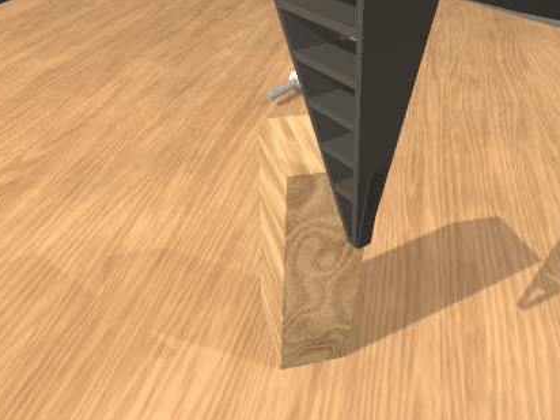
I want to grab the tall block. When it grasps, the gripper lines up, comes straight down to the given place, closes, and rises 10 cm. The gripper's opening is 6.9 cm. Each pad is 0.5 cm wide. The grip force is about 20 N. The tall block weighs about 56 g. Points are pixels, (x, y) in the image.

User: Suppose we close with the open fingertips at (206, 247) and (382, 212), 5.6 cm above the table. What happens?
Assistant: It's held firmly, and lifts cleanly.
